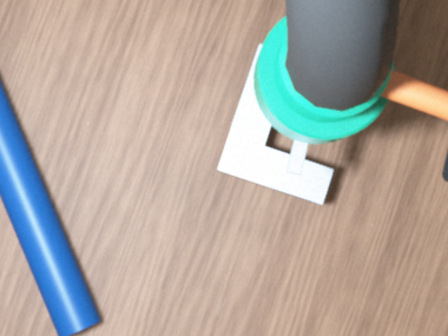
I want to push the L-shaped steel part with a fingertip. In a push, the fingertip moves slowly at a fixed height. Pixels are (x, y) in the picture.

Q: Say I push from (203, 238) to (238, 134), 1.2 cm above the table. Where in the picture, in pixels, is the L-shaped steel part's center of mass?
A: (267, 135)

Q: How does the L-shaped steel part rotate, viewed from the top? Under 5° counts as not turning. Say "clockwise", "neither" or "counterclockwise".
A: clockwise
